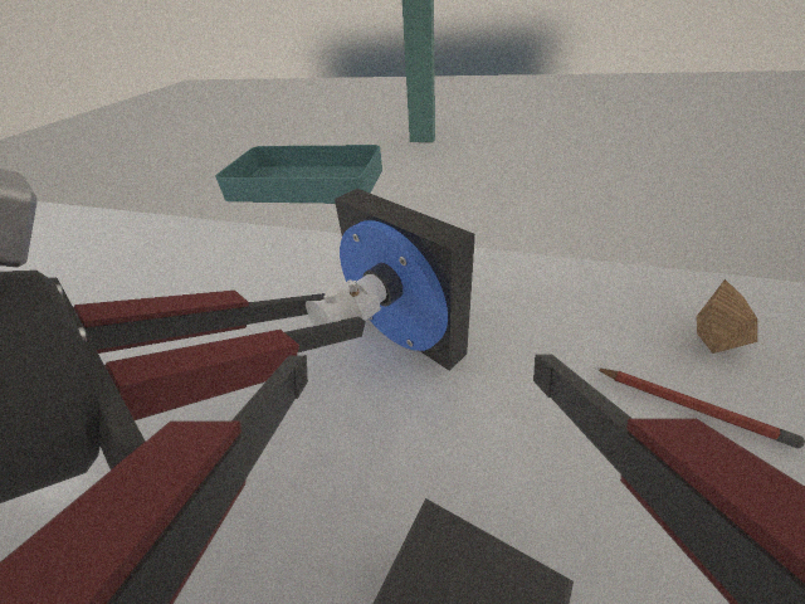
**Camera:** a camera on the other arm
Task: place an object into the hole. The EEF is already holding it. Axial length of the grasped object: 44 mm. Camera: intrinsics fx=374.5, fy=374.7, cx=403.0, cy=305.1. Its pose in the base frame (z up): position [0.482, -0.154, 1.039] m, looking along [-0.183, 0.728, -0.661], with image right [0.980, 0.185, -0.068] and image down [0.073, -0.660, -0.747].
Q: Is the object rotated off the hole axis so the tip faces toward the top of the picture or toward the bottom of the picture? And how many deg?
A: 0°
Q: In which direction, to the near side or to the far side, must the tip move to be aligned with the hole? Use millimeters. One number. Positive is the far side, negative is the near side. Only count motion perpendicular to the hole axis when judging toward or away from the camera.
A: 1.6
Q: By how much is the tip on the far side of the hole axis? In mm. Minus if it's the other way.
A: -1.6
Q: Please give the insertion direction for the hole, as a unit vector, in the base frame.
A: [0.55, 0.84, 0.00]
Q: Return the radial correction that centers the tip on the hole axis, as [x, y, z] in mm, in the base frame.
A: [-0.3, 0.2, -2.0]
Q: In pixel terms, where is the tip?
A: (376, 286)
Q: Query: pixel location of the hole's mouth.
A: (376, 288)
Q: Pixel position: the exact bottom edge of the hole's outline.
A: (386, 303)
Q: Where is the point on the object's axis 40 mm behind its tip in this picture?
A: (326, 319)
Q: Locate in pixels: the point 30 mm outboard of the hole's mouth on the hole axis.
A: (340, 313)
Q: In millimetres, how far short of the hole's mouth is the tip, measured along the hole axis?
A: 0.2 mm
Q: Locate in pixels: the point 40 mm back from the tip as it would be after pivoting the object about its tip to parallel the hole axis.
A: (326, 320)
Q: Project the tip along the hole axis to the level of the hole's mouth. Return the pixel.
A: (376, 286)
